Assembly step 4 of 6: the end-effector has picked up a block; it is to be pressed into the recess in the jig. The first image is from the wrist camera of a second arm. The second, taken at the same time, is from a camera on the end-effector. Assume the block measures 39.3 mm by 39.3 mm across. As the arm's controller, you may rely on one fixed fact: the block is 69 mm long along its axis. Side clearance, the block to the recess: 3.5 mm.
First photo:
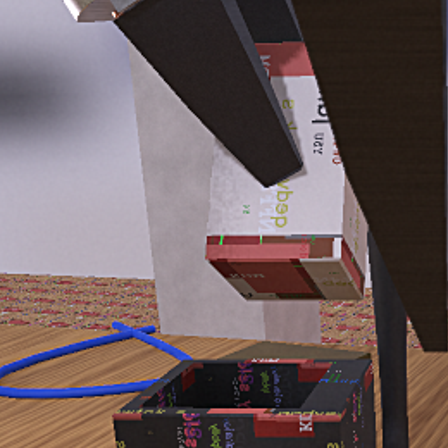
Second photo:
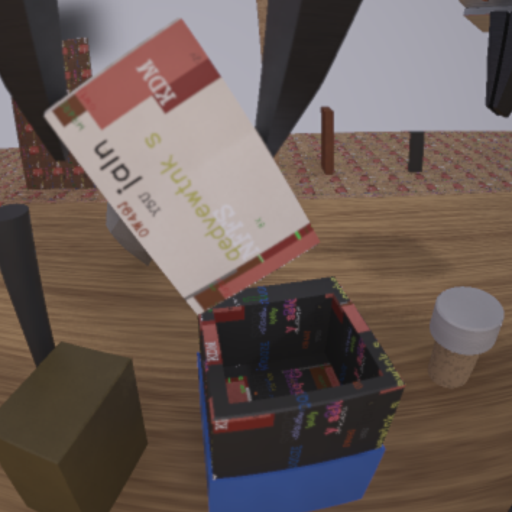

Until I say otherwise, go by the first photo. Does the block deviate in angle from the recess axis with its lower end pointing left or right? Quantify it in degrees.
7.8° left
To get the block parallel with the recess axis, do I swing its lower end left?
No
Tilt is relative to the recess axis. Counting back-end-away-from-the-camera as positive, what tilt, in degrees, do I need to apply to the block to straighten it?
-27.9 degrees
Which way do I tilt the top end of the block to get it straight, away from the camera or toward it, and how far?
Toward the camera, 27.9 degrees
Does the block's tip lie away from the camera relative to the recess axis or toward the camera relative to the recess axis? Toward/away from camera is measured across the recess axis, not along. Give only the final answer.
Away
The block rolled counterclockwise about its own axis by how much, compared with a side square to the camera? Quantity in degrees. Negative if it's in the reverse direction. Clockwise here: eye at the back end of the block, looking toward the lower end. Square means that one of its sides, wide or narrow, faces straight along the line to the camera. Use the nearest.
-15.2
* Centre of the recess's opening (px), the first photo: (242, 383)
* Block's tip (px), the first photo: (289, 282)
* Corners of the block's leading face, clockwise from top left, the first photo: (208, 262), (338, 261), (361, 300), (246, 300)
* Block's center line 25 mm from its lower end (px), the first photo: (294, 204)
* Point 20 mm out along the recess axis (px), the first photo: (236, 319)
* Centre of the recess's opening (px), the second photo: (290, 341)
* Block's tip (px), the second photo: (246, 249)
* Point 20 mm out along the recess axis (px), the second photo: (295, 290)
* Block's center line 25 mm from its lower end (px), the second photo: (205, 186)
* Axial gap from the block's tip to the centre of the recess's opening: 29 mm
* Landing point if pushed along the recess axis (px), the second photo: (246, 321)
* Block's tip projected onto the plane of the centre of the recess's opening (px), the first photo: (295, 372)
